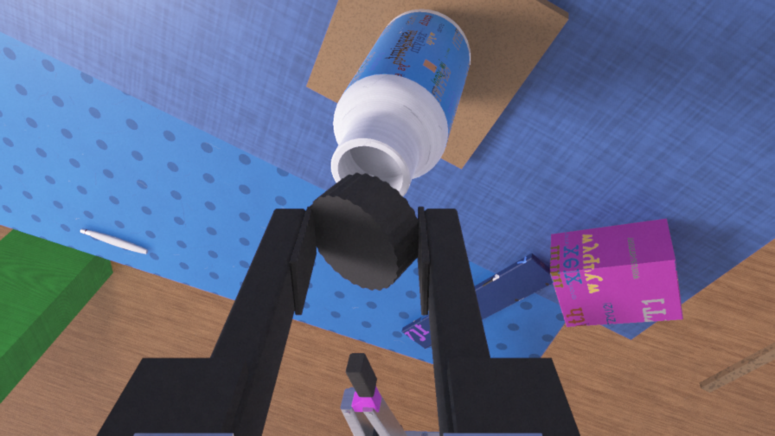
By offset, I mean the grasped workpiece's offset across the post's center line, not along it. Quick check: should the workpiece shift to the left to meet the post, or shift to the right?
It should shift to the left.

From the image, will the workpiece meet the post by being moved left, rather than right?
Yes

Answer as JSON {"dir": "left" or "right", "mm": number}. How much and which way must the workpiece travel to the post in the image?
{"dir": "left", "mm": 9}

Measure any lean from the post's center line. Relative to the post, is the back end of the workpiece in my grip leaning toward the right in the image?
No

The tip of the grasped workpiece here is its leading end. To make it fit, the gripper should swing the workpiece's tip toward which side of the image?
Left
